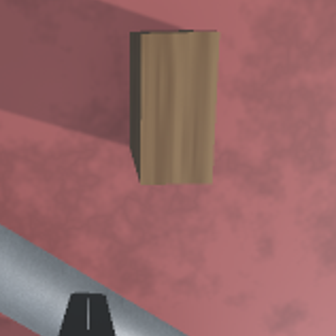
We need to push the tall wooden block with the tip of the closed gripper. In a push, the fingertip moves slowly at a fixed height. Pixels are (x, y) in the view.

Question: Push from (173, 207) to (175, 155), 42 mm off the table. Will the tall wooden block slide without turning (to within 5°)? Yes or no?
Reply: Yes
